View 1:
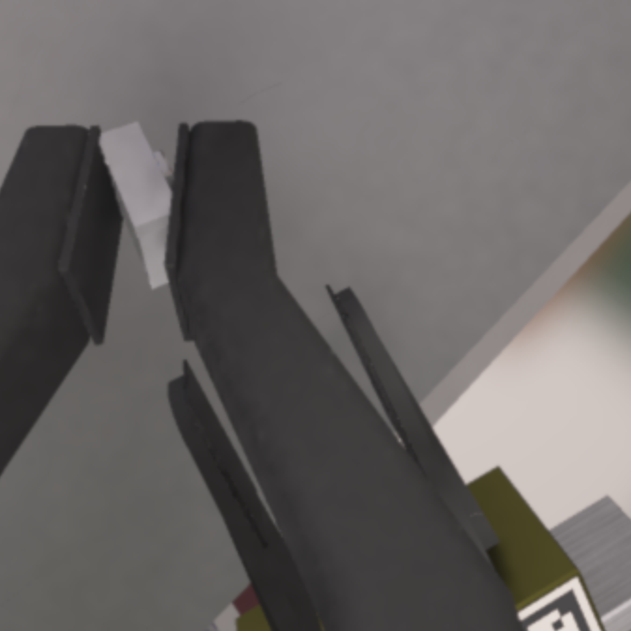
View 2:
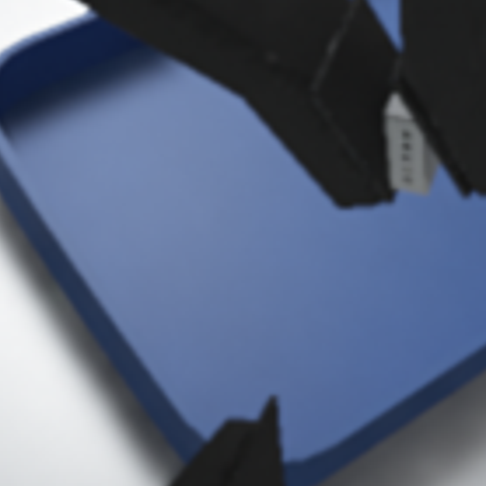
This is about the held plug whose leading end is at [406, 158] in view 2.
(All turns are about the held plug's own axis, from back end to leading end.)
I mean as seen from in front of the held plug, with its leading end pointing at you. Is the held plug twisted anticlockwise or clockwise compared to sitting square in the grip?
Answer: Clockwise
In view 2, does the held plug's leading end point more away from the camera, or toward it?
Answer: Toward
